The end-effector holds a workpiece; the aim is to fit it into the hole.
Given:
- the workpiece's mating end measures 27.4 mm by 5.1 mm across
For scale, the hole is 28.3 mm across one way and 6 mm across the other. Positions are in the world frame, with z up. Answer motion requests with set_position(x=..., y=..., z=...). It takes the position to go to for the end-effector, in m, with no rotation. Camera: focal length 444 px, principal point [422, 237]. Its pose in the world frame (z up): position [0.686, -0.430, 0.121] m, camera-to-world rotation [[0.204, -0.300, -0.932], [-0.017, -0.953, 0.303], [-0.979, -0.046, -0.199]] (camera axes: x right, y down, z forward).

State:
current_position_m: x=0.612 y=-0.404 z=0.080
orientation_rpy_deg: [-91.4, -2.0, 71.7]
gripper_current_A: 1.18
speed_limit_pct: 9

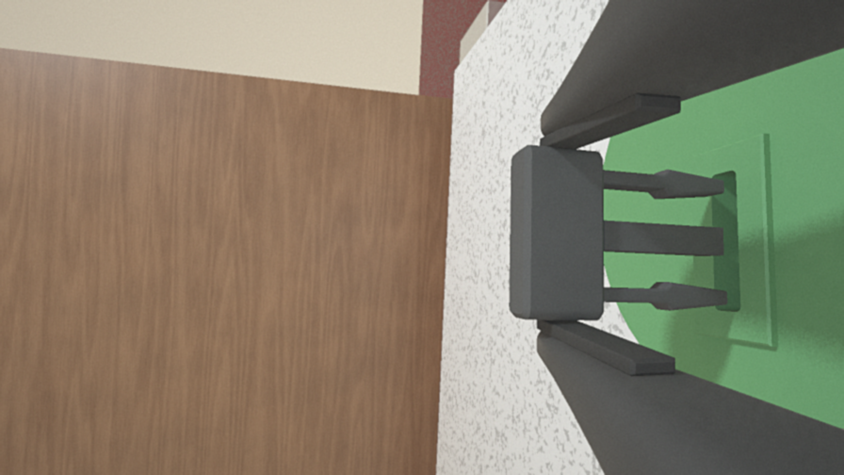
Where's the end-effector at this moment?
x=0.612 y=-0.404 z=0.080
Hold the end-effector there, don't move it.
set_position(x=0.612, y=-0.404, z=0.080)
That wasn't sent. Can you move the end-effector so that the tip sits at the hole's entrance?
set_position(x=0.612, y=-0.404, z=0.077)
